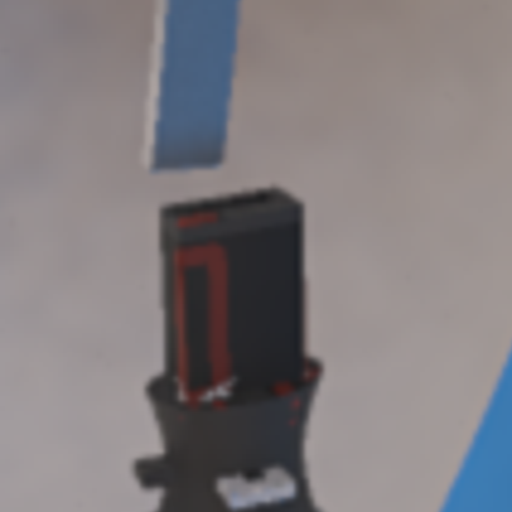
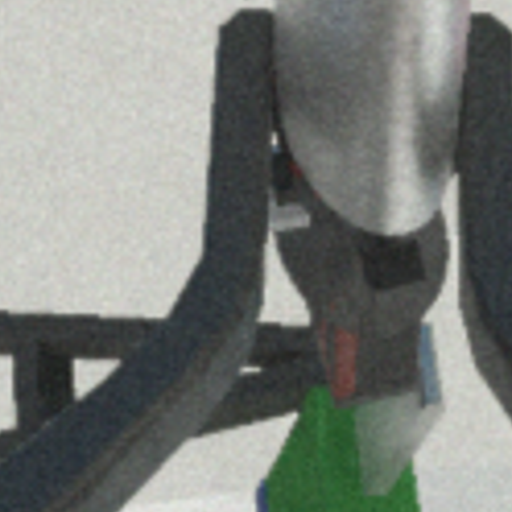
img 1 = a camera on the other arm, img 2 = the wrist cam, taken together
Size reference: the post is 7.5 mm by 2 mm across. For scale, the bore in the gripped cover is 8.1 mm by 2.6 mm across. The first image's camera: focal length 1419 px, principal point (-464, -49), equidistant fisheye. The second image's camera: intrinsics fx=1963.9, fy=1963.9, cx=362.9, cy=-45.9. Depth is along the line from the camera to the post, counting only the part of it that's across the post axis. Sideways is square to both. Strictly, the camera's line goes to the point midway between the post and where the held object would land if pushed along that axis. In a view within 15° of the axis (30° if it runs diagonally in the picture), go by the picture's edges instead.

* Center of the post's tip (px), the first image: (182, 168)
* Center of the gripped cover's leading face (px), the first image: (230, 203)
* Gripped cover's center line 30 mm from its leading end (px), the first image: (234, 506)
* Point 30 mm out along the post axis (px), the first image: (140, 451)
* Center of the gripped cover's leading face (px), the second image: (356, 333)
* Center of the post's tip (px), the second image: (427, 364)
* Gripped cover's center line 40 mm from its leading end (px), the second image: (366, 44)
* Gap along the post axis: 1.3 mm
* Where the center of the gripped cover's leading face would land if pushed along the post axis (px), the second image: (352, 339)
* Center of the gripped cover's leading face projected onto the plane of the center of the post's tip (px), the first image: (232, 189)
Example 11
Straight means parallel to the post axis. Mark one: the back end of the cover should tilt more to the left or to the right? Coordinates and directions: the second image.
right
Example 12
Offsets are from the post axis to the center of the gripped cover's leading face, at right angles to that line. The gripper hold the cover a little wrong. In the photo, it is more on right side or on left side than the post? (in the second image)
Left side
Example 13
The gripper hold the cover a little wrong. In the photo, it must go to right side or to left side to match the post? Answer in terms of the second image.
Right side
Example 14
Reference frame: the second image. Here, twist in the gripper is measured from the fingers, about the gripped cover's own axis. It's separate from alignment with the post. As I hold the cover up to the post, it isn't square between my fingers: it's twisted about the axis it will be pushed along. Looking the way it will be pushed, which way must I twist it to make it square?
Clockwise
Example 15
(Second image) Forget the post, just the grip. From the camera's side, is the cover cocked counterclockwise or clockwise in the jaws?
counterclockwise
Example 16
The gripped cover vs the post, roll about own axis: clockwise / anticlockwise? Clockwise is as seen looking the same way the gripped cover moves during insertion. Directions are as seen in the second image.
Anticlockwise
